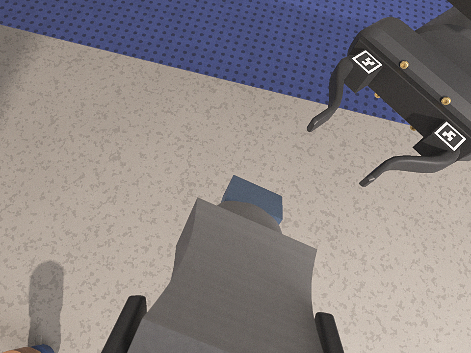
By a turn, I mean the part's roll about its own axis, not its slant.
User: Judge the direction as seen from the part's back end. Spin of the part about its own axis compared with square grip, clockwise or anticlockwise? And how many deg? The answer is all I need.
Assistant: Clockwise, 20°

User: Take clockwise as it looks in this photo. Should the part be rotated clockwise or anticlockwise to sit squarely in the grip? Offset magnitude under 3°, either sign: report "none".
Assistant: Anticlockwise

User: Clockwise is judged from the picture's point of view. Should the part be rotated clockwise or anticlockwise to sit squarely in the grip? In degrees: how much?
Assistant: Anticlockwise, 20°

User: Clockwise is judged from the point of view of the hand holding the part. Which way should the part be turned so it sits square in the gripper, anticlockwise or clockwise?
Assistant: Anticlockwise
